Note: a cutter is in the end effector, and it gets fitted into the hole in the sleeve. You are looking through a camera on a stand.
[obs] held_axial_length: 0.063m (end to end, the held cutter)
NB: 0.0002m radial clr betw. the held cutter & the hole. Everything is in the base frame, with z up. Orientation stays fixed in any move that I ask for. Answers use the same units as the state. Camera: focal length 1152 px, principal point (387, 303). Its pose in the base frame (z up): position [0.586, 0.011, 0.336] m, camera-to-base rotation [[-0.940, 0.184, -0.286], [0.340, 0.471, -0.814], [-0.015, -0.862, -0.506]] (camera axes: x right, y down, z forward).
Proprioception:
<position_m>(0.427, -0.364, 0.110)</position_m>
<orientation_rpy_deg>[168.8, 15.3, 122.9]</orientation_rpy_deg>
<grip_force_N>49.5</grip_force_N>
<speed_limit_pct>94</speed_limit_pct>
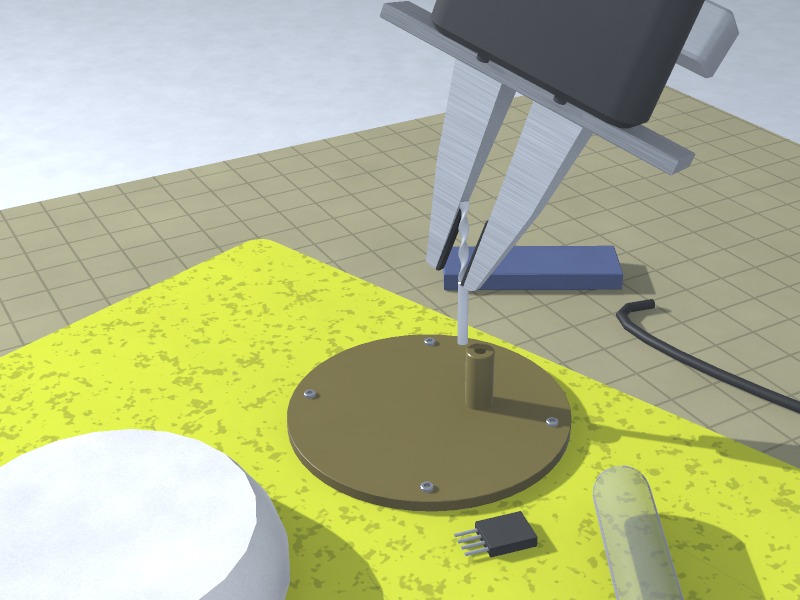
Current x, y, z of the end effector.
(0.427, -0.364, 0.110)
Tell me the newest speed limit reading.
94%
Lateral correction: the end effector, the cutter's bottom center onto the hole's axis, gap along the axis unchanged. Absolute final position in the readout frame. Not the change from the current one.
(0.422, -0.357, 0.110)
